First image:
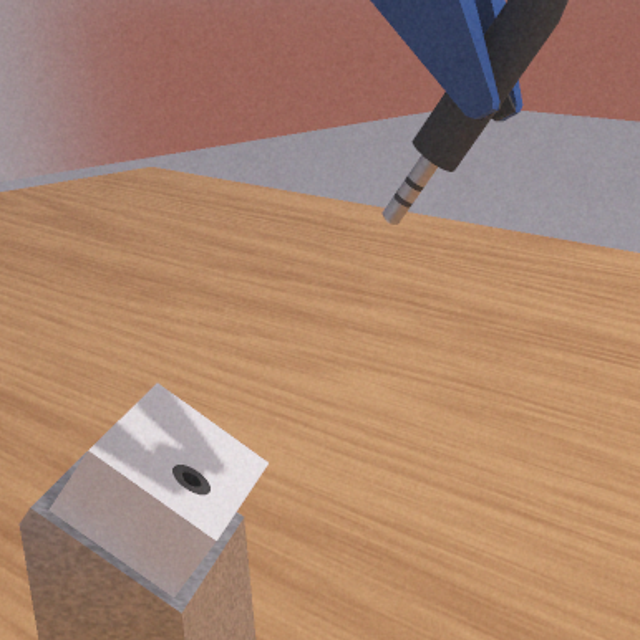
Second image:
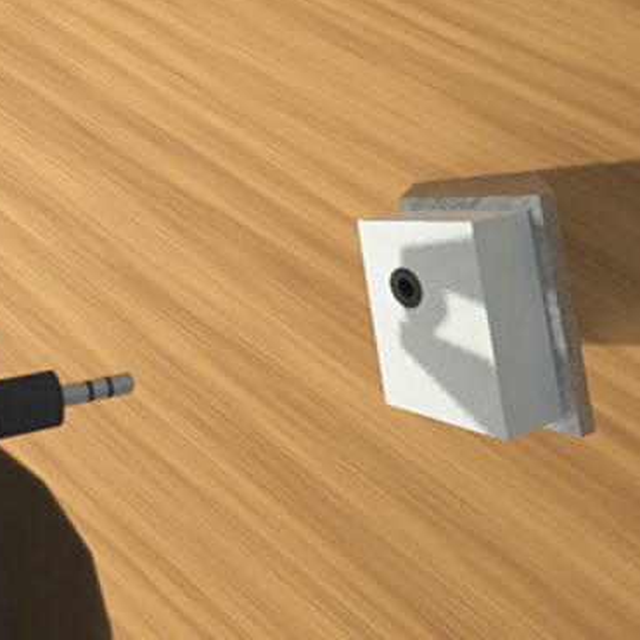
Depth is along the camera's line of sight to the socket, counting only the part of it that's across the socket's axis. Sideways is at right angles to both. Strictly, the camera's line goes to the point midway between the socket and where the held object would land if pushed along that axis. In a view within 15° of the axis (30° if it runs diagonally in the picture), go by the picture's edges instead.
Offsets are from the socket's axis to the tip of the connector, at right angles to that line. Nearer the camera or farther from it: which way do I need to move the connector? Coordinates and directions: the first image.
Nearer the camera.
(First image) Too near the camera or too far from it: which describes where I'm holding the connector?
Too far from it.
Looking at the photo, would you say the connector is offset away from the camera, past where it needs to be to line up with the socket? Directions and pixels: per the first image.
Yes
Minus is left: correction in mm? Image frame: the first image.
-1.5 mm
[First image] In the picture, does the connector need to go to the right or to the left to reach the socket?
It needs to go to the left.
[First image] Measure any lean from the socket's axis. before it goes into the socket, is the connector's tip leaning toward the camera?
no
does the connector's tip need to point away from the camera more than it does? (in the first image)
no
